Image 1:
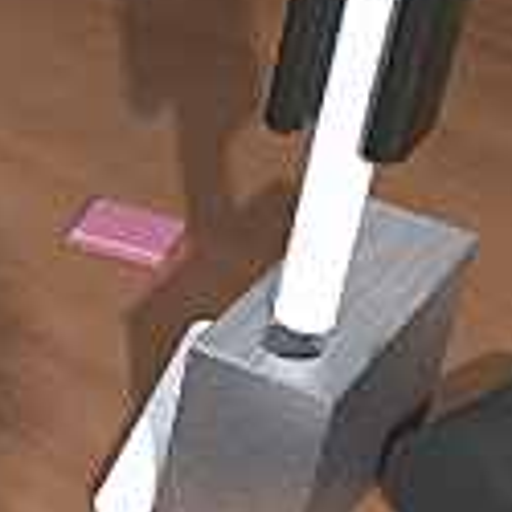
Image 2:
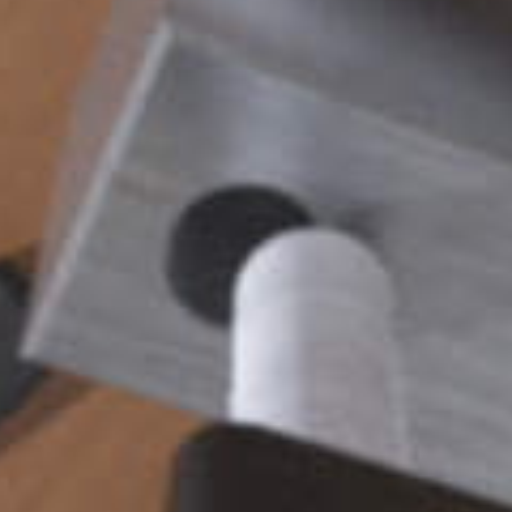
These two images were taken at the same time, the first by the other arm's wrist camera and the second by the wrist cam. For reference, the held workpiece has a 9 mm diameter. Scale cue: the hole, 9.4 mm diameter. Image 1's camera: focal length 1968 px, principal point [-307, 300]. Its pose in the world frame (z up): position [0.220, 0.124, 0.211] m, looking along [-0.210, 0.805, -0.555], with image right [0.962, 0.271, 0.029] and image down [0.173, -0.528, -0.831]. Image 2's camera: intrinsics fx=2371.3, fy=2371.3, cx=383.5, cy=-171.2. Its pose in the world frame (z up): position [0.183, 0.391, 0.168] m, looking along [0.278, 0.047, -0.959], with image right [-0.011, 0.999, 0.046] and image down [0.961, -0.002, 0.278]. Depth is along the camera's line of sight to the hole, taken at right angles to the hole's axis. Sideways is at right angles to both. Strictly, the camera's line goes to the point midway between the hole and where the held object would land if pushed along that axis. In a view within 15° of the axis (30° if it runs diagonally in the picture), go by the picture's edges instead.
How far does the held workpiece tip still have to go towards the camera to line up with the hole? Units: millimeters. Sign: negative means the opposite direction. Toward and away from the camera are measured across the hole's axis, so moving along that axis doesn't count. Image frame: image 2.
+1
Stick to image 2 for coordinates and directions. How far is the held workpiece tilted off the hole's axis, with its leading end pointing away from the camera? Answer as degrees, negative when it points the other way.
0.0
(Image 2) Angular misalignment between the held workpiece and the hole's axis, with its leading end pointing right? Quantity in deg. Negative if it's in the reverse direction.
0.0
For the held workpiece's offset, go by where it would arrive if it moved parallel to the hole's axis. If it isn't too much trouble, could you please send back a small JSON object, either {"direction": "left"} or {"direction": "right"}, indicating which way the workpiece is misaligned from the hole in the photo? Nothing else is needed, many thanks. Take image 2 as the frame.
{"direction": "right"}
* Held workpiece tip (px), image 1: [302, 320]
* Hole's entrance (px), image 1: [291, 342]
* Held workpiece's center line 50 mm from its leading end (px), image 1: [373, 29]
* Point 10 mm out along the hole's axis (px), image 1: [304, 288]
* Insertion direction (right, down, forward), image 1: [-0.03, 0.83, 0.56]
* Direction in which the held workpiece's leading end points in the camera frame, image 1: [-0.03, 0.83, 0.56]
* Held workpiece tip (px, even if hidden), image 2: [313, 292]
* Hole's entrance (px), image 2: [247, 259]
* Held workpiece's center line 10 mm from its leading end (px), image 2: [316, 378]
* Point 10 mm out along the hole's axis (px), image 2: [245, 341]
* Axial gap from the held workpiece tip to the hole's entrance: 2 mm
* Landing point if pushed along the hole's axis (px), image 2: [313, 278]
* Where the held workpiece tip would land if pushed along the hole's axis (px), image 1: [300, 330]
